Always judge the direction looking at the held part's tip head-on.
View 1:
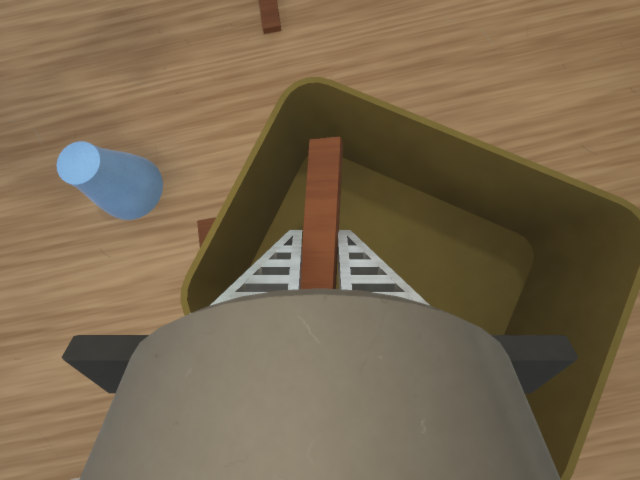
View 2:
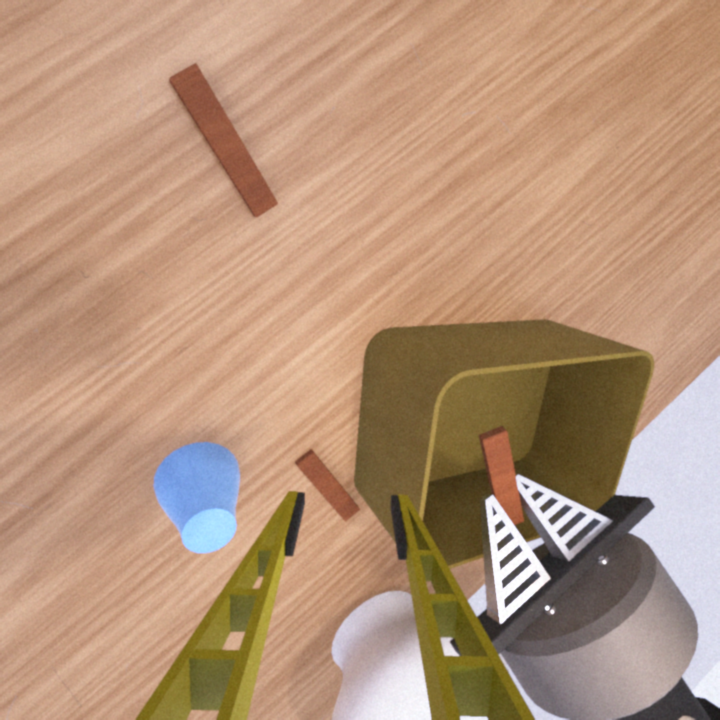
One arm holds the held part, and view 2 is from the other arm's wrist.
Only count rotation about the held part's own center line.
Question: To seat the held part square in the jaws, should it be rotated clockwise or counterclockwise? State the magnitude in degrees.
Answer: counterclockwise, 17.0°
